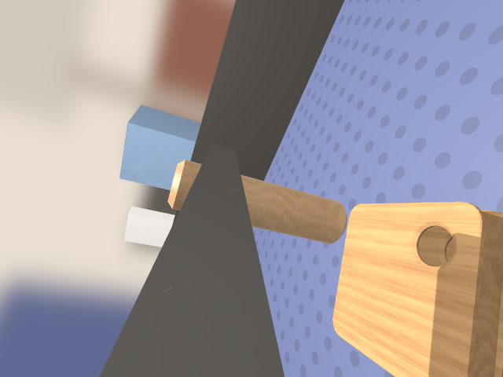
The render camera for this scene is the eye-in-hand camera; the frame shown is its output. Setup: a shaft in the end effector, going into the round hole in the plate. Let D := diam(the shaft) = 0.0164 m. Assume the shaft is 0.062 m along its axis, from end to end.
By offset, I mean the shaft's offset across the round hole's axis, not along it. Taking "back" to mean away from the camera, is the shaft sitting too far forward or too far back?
too far back
